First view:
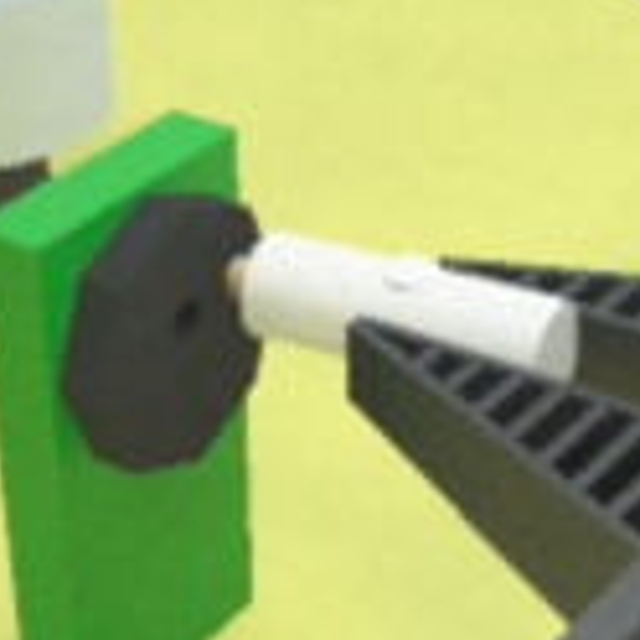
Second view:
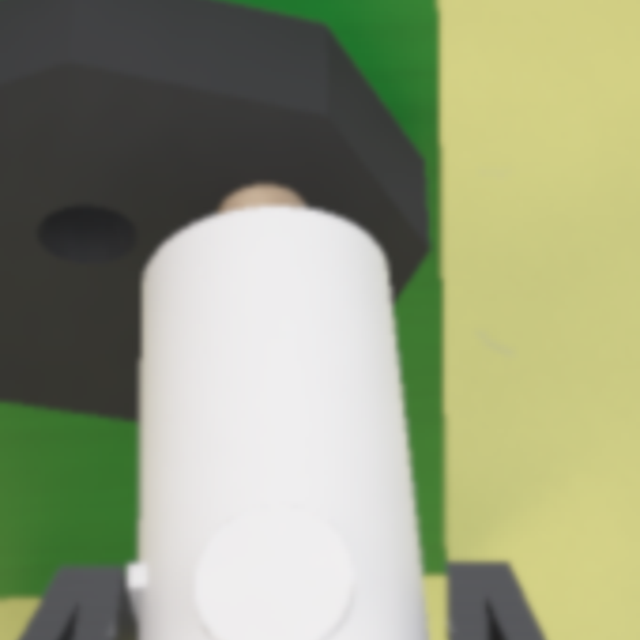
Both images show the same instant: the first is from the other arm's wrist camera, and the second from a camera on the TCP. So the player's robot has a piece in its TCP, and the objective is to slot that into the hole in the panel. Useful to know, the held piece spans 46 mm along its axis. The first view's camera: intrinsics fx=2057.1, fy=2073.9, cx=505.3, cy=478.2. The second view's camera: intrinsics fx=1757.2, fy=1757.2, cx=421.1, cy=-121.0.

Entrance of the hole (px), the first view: (186,321)
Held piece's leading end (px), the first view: (236,276)
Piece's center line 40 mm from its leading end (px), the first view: (511,345)
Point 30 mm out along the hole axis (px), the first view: (385,392)
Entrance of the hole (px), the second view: (87,235)
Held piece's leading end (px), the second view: (262,213)
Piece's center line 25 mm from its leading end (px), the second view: (283,630)
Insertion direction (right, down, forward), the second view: [-0.05, -0.69, 0.72]
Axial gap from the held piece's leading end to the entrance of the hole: 0.3 mm
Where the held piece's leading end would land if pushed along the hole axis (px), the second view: (262,208)
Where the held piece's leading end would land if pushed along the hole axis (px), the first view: (234,275)

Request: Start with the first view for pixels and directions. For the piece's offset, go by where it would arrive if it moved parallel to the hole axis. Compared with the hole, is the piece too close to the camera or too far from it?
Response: Too far

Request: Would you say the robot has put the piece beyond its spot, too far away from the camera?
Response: Yes

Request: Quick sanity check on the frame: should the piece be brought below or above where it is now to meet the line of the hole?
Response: Below

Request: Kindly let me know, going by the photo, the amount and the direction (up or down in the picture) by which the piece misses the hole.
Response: Up, 7.6 mm

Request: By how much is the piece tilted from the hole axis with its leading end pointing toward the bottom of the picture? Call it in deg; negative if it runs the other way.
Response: 4

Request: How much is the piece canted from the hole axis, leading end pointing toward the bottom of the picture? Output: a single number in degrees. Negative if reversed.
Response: 4

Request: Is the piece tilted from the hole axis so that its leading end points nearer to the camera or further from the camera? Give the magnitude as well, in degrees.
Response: Nearer, 1°

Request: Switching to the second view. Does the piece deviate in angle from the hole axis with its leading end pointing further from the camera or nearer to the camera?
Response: Further
